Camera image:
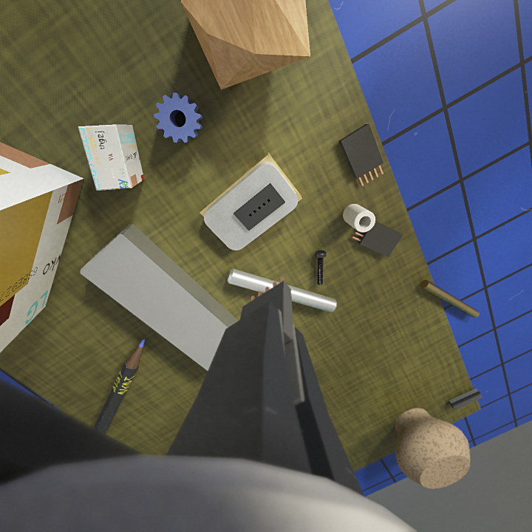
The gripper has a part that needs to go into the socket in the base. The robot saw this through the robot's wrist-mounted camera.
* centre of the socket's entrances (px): (259, 208)
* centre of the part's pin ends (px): (267, 287)
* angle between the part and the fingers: 5 degrees
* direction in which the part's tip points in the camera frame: [0.06, -0.46, 0.88]
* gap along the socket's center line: 77 mm
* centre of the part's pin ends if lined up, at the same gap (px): (263, 276)
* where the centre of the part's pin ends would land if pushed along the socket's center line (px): (261, 216)
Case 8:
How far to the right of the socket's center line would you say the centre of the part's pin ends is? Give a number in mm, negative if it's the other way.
+1
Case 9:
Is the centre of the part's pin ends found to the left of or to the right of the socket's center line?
right
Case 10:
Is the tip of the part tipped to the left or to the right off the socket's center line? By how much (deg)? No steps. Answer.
5 degrees right
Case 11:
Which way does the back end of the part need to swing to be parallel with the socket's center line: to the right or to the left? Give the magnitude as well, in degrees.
5 degrees right
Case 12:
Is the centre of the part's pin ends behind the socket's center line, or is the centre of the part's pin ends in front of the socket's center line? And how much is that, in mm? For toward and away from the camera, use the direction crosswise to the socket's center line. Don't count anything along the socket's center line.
5 mm behind
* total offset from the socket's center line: 5 mm
